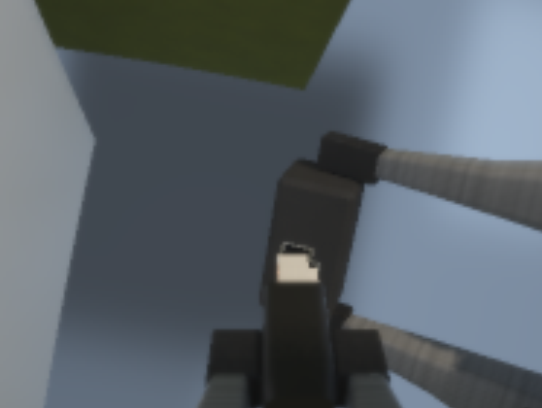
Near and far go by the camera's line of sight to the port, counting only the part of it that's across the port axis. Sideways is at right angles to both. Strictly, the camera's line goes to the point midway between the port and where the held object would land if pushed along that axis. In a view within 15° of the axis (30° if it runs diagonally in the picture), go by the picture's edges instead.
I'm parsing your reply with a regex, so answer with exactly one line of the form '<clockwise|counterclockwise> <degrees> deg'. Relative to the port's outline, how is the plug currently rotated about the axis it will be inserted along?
counterclockwise 9 deg
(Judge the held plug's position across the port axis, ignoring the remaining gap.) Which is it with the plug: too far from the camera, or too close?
Too close to the camera, 9.2 mm.
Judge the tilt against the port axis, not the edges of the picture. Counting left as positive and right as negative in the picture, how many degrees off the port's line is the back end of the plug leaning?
-14°
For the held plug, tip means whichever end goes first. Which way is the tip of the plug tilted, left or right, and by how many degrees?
Left, 14 degrees
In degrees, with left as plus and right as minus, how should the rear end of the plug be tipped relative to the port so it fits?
+14°
